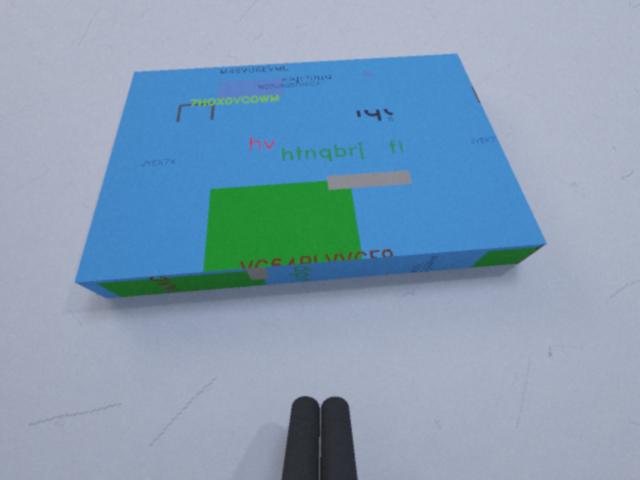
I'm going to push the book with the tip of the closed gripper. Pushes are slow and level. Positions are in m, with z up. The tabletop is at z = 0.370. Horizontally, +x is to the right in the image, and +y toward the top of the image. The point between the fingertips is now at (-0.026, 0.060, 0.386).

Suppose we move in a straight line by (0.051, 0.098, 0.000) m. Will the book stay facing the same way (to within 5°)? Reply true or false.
false

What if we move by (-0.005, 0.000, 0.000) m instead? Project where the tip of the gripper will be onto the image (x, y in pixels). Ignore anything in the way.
(304, 415)

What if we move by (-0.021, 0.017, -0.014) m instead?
(264, 362)

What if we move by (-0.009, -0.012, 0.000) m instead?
(291, 461)
